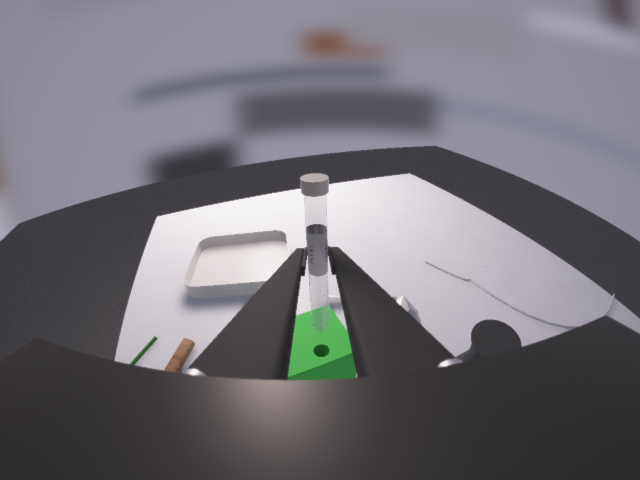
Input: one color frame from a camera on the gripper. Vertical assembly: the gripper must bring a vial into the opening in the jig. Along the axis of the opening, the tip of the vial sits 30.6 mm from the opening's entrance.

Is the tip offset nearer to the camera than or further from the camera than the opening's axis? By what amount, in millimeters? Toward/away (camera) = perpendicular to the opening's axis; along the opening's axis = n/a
Nearer, 5 mm

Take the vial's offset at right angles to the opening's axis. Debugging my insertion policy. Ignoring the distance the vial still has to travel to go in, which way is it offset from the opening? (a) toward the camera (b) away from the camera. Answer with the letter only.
a

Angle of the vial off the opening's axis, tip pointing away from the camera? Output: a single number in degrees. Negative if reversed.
0.3

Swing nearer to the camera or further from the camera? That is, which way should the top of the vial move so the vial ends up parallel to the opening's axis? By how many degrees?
Further, 0.3°
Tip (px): [320, 331]
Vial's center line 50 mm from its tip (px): [318, 275]
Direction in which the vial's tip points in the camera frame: [0.04, 0.87, 0.50]
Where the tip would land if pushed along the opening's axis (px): [321, 356]
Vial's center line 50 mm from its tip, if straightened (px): [318, 274]
